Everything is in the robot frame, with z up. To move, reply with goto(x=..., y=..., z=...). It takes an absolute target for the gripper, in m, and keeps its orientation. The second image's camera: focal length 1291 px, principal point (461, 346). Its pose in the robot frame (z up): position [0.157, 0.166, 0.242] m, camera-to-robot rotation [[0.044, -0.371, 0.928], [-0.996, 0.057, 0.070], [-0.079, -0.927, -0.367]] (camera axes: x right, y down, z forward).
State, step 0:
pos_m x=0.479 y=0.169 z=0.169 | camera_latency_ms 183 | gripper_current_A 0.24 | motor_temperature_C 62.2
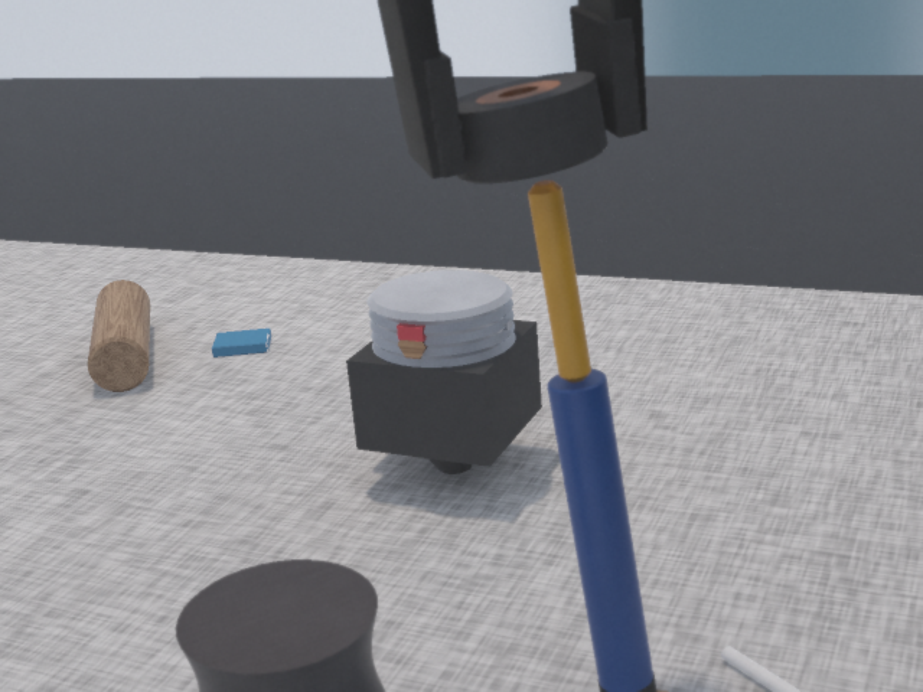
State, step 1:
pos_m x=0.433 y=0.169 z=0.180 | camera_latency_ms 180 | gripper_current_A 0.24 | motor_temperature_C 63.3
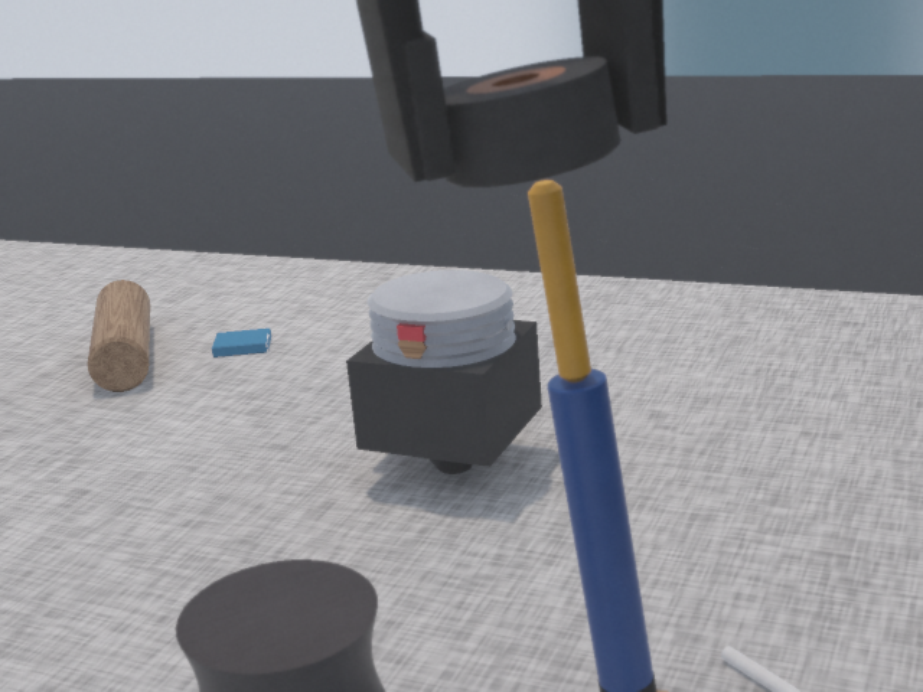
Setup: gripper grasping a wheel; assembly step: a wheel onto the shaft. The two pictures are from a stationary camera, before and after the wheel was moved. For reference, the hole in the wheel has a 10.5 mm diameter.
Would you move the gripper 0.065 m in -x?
goto(x=0.368, y=0.169, z=0.180)
